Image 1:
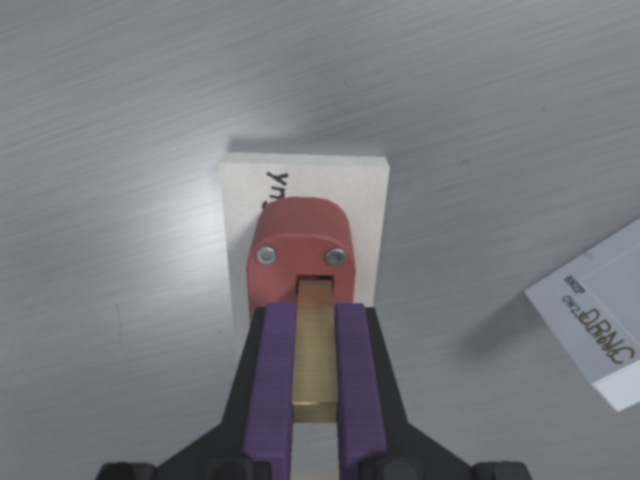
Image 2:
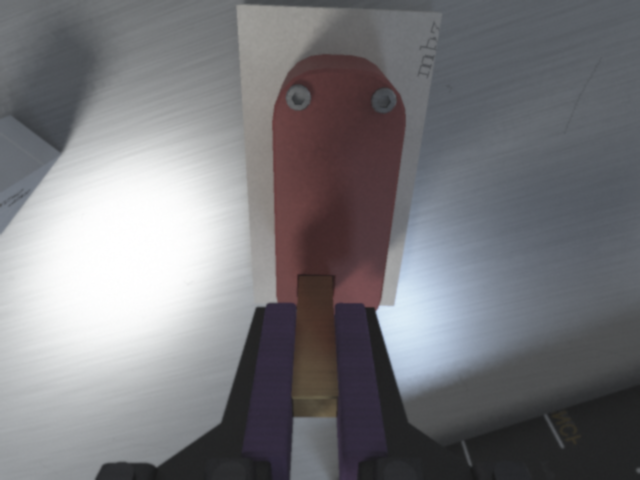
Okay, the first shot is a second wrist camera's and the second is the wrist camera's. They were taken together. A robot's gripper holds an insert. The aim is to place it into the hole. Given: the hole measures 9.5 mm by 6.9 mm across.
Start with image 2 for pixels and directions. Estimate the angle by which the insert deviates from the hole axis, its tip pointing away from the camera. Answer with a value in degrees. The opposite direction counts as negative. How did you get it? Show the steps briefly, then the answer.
If it were straight, the insert would be seen about 37° from end-on
It's seen about 36° from end-on
Its rear end leans 37 - 36 = 1° towards the camera, so its tip points away from the camera
Answer: 1

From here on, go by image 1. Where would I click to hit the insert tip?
(315, 288)

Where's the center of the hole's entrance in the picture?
(314, 286)

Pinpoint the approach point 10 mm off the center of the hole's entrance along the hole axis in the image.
(314, 311)

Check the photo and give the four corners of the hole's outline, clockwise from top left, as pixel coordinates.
(296, 274), (333, 275), (332, 297), (296, 296)

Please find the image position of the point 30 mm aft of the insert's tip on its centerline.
(315, 381)

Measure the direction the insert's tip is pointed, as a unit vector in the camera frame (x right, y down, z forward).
[-0.01, -0.50, 0.86]

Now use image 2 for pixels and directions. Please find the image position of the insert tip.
(315, 284)

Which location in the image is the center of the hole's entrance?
(316, 286)

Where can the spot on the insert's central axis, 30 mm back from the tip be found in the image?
(315, 375)

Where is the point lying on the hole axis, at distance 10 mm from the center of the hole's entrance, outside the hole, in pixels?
(315, 311)

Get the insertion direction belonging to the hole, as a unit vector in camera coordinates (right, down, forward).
[-0.01, -0.51, 0.86]

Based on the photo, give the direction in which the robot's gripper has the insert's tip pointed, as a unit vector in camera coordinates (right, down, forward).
[-0.01, -0.50, 0.86]

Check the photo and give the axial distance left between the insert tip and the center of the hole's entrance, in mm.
0.2 mm

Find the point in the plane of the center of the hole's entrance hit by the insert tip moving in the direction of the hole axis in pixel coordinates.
(315, 283)

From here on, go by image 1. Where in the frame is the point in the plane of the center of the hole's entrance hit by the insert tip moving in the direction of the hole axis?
(315, 288)
